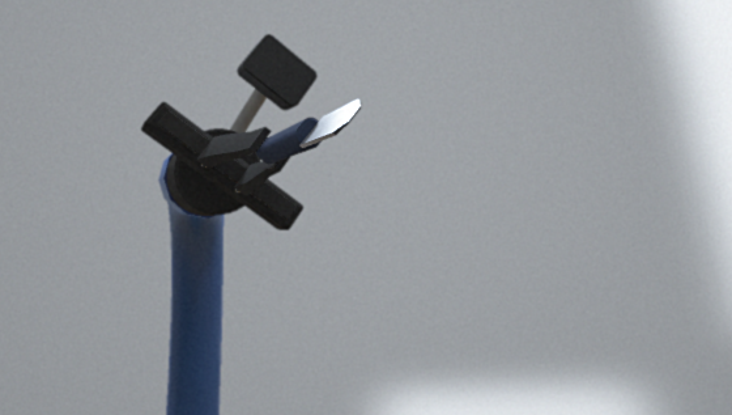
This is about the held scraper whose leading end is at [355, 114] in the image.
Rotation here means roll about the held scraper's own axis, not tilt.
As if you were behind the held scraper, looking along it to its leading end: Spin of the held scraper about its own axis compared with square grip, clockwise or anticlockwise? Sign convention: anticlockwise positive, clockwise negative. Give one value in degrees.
4
